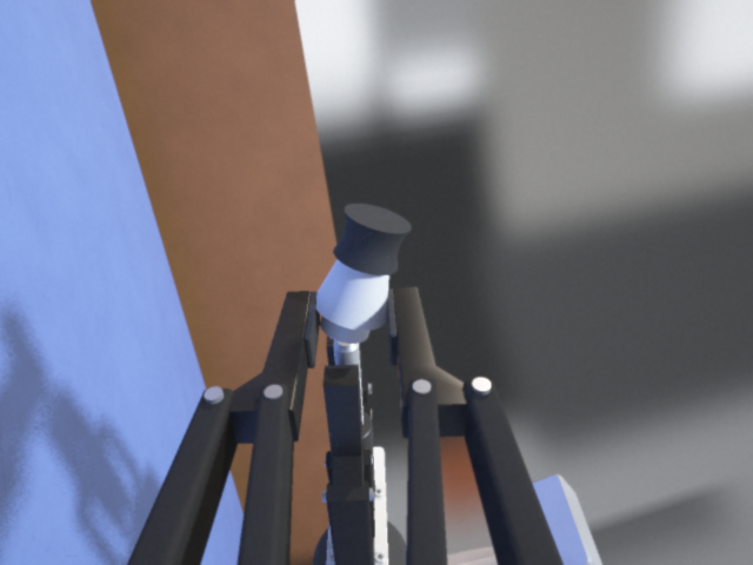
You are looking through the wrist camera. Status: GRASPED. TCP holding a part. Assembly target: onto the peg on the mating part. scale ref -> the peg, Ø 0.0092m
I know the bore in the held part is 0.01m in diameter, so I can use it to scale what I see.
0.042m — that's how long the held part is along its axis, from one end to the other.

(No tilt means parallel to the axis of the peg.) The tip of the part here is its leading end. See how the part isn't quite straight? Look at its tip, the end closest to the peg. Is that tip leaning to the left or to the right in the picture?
Left

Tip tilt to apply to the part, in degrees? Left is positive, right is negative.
-18.5°

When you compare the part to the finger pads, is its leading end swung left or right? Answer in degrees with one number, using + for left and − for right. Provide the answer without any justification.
17.7

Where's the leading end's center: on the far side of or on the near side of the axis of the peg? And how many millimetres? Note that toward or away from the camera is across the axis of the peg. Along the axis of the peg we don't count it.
near side, 3.6 mm

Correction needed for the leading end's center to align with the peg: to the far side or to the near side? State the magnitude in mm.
far side, 3.6 mm

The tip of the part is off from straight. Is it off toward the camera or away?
toward

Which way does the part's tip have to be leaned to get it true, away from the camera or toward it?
Away
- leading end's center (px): (344, 329)
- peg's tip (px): (345, 340)
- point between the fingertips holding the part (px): (353, 304)
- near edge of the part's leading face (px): (346, 343)
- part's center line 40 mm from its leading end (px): (376, 224)
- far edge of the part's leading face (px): (342, 315)
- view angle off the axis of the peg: 47.0 deg
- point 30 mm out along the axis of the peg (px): (340, 272)
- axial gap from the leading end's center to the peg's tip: 8.7 mm
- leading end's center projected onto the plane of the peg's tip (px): (345, 347)
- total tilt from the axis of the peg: 20.1 deg
